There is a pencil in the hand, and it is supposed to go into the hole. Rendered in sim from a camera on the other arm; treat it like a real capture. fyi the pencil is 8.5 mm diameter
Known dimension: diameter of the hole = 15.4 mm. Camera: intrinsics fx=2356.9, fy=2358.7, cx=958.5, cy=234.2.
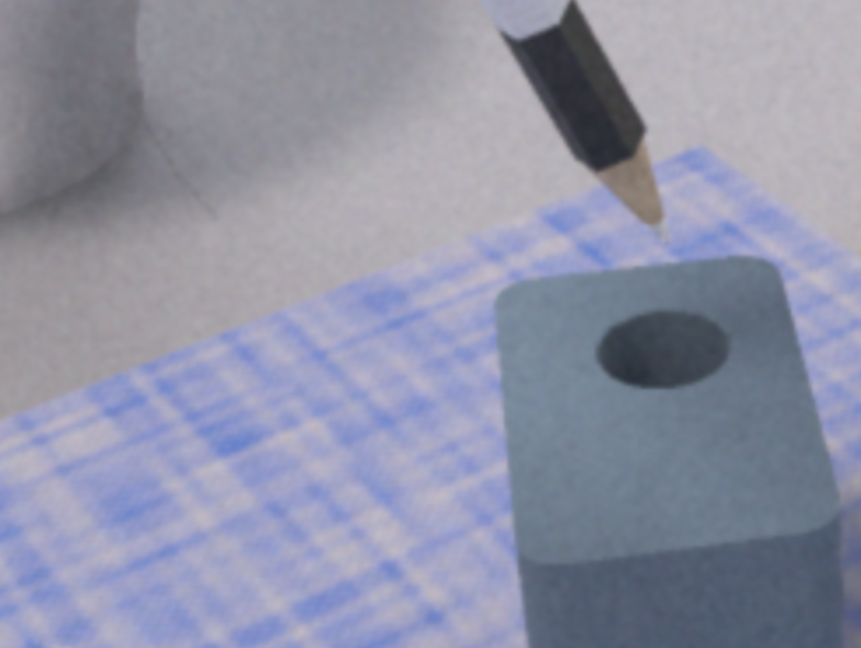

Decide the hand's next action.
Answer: Tilt the pencil's tail end 19 degrees right and 10 degrees away from the camera, pivoting on its bottom. Shift the pencil 3 mm away from the camera. Then push it straight in.
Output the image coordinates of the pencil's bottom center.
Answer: (667, 241)
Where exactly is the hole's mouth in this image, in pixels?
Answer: (663, 347)
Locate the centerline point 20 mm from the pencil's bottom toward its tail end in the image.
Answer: (595, 116)
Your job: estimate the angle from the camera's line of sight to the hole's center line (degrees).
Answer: 54
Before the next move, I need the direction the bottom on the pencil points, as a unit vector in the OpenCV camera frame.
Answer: [0.30, 0.66, 0.69]
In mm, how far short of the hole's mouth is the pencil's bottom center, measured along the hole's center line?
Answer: 16 mm
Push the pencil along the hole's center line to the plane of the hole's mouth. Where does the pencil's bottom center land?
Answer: (675, 360)
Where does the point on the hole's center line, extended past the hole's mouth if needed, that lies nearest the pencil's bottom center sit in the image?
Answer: (655, 229)
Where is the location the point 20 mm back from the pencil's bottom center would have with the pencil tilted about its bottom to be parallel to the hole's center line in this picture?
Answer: (656, 86)
